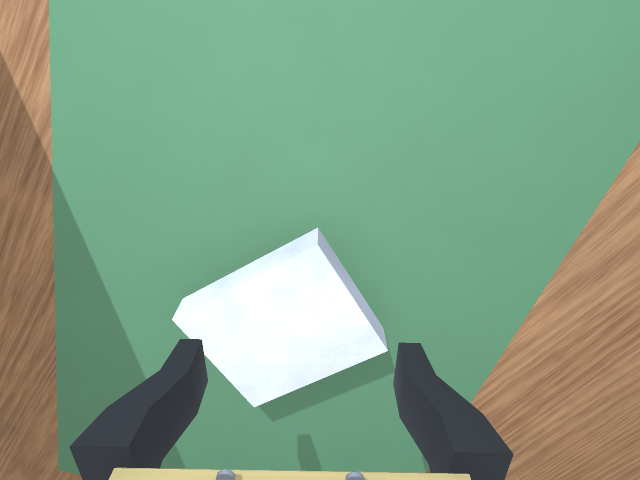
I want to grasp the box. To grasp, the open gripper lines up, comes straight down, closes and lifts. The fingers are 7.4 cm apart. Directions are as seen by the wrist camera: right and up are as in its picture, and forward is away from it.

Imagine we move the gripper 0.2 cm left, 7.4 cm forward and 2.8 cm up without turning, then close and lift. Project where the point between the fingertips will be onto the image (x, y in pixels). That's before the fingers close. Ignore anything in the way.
(302, 274)

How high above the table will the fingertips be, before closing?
0.6 cm

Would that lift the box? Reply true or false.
false
